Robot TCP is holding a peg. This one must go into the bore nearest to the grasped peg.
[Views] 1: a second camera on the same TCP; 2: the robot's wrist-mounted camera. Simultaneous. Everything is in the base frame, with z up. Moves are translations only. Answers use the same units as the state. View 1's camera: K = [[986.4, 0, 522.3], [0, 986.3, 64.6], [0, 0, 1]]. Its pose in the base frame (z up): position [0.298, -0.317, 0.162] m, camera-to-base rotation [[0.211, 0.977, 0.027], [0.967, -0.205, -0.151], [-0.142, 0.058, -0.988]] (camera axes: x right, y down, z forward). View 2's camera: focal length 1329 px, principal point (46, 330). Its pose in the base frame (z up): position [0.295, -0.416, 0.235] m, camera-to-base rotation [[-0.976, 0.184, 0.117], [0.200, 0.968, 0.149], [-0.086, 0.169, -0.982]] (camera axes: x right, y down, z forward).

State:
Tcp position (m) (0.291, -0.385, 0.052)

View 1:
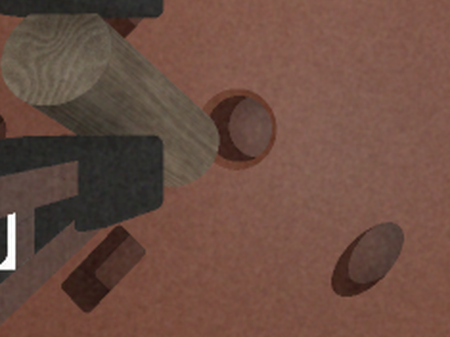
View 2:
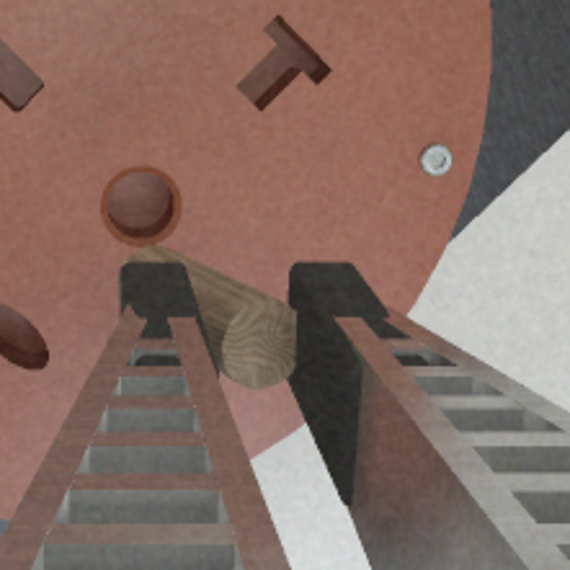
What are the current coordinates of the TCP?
(0.291, -0.385, 0.052)
